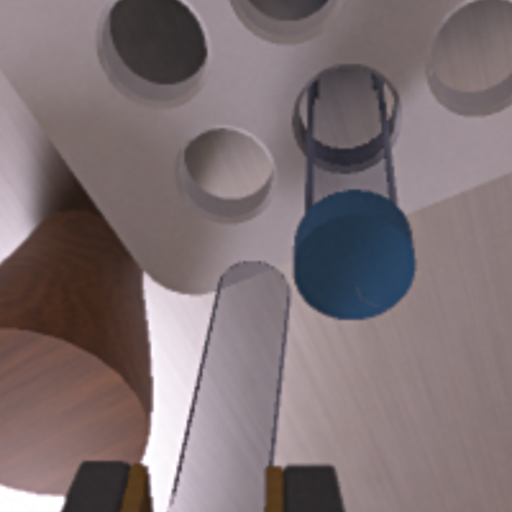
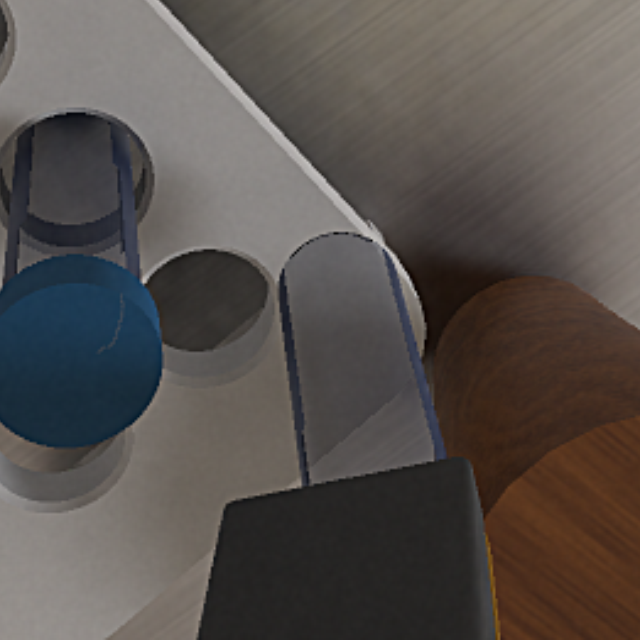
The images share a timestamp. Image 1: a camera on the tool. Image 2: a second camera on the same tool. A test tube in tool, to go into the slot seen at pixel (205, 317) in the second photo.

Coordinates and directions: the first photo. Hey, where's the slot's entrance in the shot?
(225, 177)
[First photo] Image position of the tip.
(254, 291)
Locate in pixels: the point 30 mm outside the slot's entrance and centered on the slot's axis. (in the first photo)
(210, 274)
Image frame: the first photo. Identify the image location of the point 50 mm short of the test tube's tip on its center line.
(223, 483)
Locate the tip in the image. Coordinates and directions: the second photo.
(337, 282)
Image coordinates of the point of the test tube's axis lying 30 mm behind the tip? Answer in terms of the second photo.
(367, 433)
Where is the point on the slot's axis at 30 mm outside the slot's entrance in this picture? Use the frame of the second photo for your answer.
(227, 451)
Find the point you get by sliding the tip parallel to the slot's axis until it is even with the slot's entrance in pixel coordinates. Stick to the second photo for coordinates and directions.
(323, 240)
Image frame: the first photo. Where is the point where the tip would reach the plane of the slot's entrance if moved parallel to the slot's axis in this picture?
(257, 255)
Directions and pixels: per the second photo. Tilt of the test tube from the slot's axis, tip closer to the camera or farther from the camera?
Closer
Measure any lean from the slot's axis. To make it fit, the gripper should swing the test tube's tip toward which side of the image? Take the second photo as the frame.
Left
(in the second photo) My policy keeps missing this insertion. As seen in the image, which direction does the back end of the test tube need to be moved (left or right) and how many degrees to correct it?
Right, 4 degrees
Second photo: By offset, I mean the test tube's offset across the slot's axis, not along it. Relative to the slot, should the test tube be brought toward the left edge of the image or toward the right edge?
It should be brought toward the left edge.
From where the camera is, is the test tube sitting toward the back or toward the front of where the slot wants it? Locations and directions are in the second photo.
front
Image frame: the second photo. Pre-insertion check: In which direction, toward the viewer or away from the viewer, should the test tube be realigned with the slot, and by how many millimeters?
Away from the viewer, 5.7 mm
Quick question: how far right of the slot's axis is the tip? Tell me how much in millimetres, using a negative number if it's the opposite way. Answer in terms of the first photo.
+7.6
